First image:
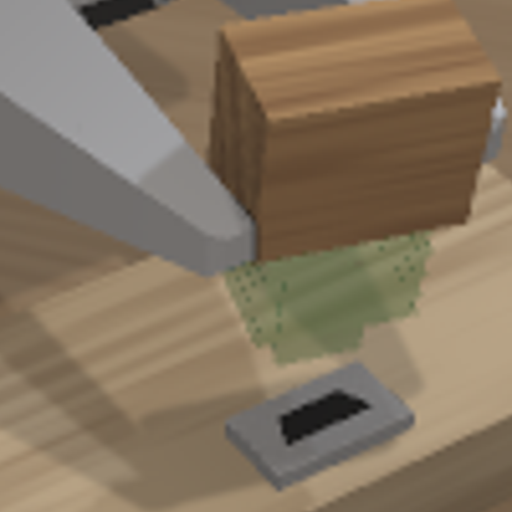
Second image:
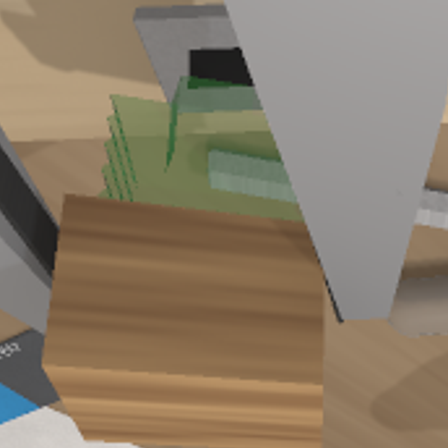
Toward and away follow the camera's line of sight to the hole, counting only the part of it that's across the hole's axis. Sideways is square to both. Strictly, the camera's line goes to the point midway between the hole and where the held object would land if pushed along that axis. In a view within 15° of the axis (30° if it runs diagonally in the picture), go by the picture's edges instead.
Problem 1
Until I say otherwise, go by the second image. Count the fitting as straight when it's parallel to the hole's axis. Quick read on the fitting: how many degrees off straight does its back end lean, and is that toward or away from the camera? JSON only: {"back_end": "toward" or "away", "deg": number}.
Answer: {"back_end": "away", "deg": 7}

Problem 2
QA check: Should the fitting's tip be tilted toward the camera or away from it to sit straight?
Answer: The tip should be tilted 7° away from the camera.

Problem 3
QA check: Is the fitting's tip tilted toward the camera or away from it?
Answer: The tip is tilted 7° toward the camera.

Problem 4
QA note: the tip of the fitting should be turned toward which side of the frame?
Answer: Right

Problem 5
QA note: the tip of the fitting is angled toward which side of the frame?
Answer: Left

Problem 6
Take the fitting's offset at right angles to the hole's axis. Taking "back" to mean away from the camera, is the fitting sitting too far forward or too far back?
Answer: too far forward

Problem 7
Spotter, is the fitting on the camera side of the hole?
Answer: Yes

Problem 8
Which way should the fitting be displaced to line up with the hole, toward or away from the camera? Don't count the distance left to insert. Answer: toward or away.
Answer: away

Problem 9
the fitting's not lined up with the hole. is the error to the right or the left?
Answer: to the left

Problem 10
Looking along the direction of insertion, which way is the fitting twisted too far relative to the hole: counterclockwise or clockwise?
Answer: clockwise
